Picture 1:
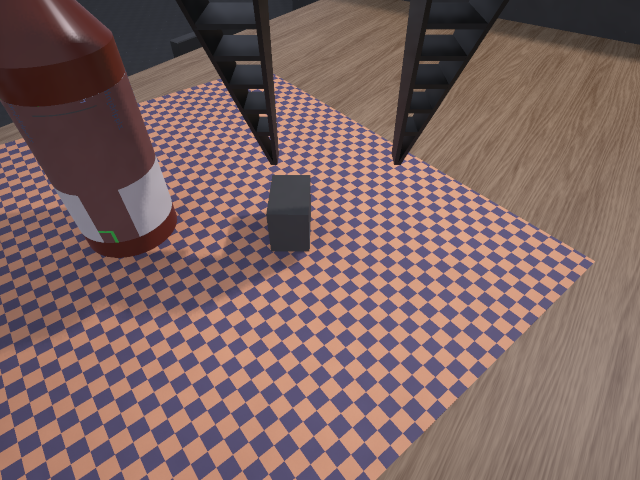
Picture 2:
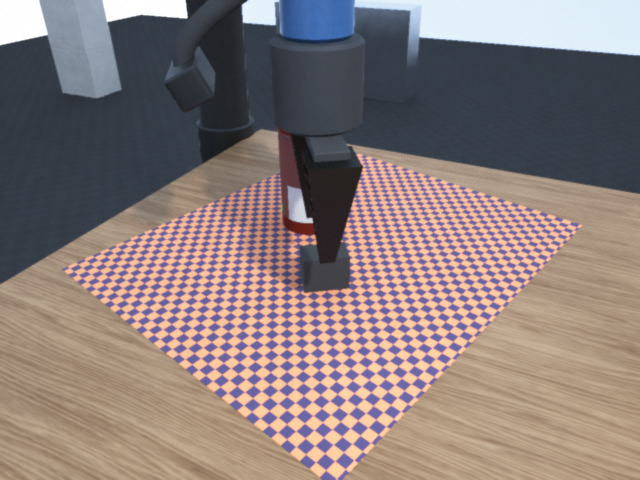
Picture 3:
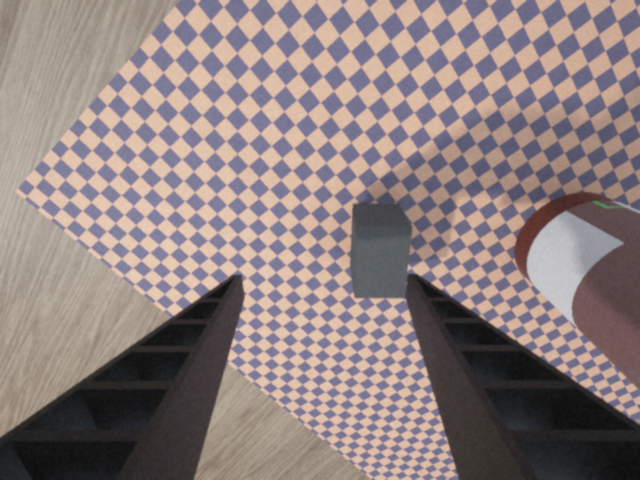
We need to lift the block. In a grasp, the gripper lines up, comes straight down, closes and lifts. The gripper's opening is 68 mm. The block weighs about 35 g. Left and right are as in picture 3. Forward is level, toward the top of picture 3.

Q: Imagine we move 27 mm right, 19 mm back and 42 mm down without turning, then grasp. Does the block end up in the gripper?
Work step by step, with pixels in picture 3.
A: Open fingertips: (312, 273) and (435, 272)
Their height above the table: 26 mm
Way in: clear.
The fingers overlap it by 9 mm from their tips.
Width at the pads: 26 mm
Once gripped, the pads press on it head-on.
Weight: about 35 g
Center of mass: (377, 249), 10 mm horizontally from the middle of where it's gripped
The pads can hold that.
Answer: Yes.

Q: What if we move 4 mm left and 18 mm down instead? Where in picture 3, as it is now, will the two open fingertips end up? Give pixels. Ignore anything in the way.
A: (242, 264) and (387, 263)

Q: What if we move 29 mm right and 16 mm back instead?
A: (312, 316) and (468, 316)

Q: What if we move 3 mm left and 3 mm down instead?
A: (239, 282) and (398, 281)

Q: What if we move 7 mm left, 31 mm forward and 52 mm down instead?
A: (245, 180) and (377, 179)
